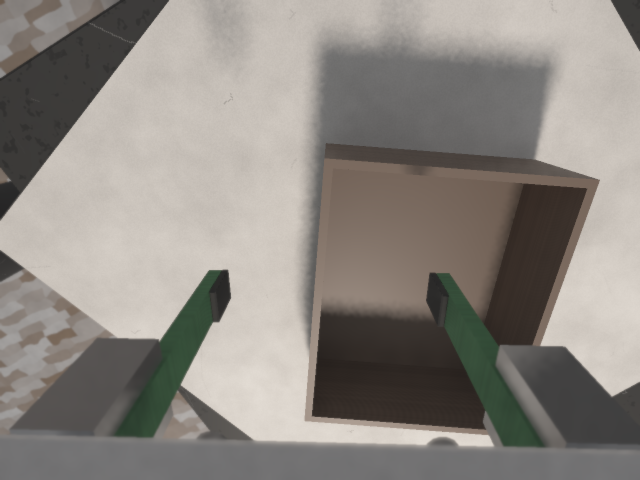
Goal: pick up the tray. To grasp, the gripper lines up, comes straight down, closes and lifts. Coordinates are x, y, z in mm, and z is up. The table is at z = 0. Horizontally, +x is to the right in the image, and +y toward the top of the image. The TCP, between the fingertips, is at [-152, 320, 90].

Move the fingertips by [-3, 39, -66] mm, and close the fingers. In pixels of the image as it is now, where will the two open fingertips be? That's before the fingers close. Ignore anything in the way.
[250, 152] and [396, 153]

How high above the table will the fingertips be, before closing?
24 mm

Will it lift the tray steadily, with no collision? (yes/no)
no

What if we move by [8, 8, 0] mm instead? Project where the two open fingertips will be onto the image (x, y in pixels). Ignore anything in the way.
[250, 263] and [452, 266]

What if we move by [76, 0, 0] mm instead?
[434, 286] and [636, 289]
